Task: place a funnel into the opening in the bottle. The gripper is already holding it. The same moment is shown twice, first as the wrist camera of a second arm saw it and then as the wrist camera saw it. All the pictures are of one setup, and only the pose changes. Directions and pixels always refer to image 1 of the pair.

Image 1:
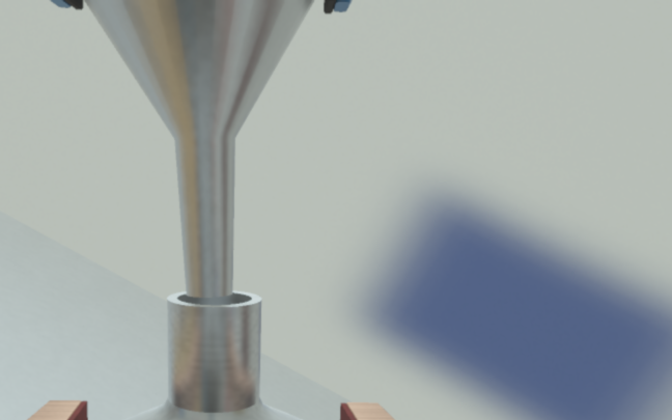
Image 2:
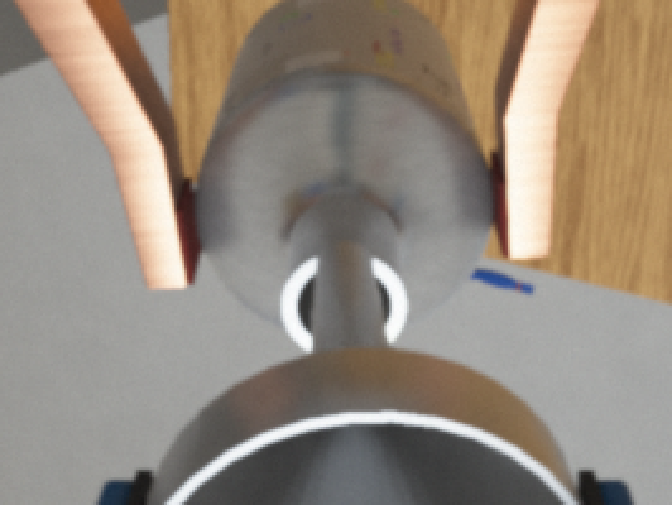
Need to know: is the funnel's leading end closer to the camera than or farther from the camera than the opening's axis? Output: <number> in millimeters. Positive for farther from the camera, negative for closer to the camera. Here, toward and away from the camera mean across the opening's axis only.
-8
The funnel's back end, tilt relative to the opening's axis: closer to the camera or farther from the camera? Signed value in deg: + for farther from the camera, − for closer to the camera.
1
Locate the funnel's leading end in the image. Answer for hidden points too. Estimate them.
(209, 293)

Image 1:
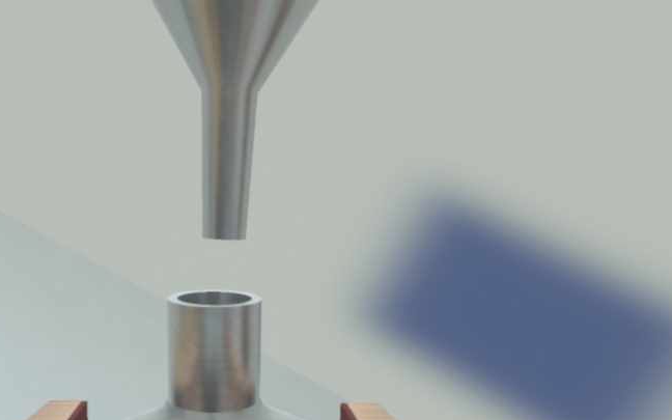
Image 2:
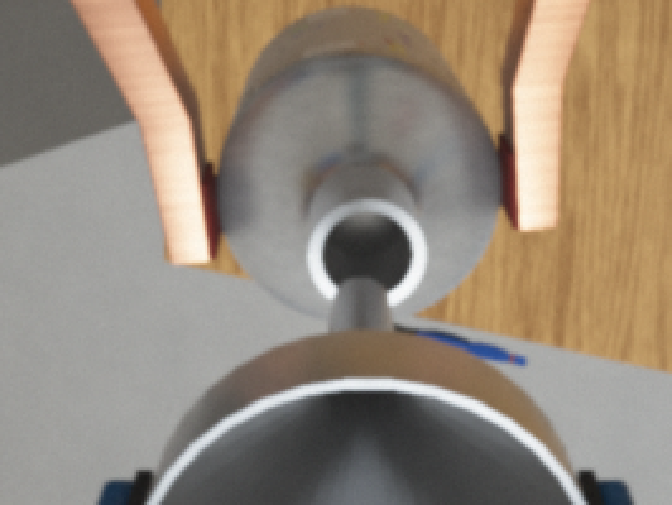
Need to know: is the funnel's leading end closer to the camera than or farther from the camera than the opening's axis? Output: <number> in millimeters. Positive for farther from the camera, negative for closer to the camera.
3
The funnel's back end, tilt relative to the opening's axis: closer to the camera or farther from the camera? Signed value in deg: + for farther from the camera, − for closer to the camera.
1
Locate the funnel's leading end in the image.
(223, 238)

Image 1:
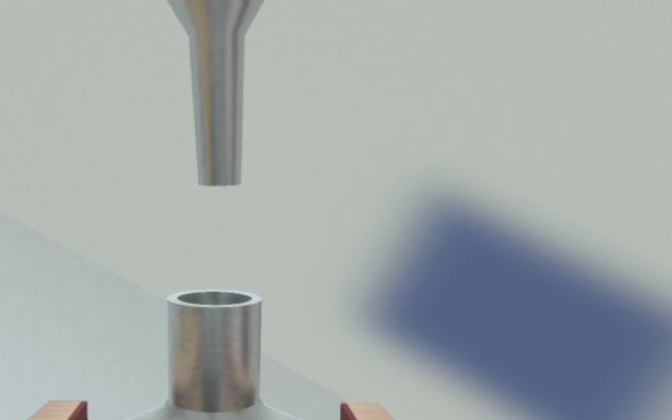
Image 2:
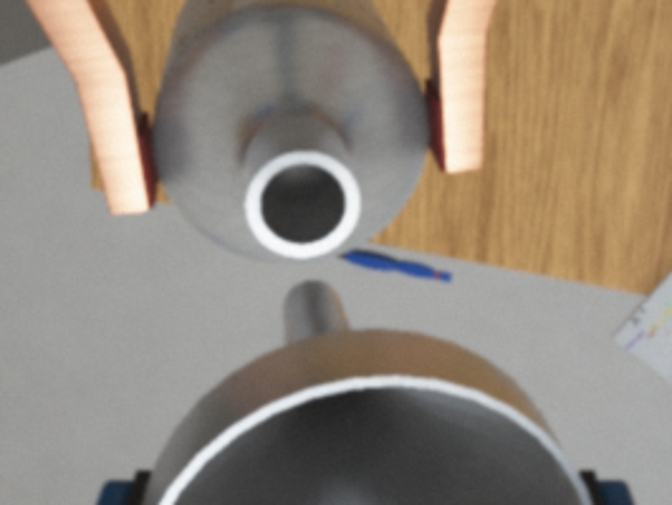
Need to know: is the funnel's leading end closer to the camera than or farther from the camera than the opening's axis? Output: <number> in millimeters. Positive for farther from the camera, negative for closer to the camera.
7
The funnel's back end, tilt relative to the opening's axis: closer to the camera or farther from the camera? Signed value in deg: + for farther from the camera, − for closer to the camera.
-4
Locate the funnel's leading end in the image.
(219, 184)

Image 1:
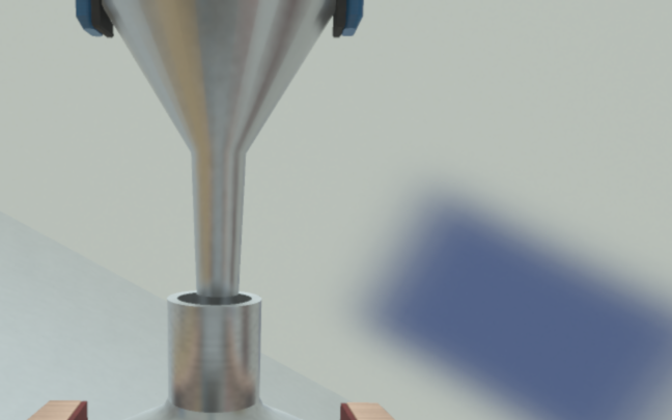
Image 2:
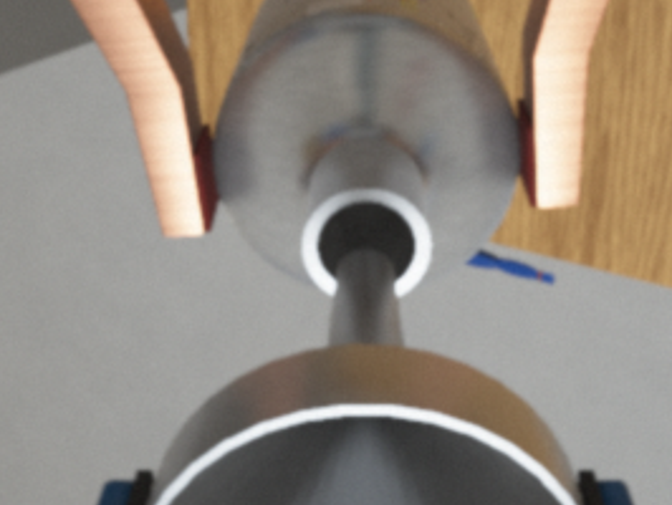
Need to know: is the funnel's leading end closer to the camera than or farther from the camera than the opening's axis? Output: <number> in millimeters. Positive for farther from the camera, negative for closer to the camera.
5
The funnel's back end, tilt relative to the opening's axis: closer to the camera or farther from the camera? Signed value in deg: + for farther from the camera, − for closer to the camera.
0
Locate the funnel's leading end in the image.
(217, 293)
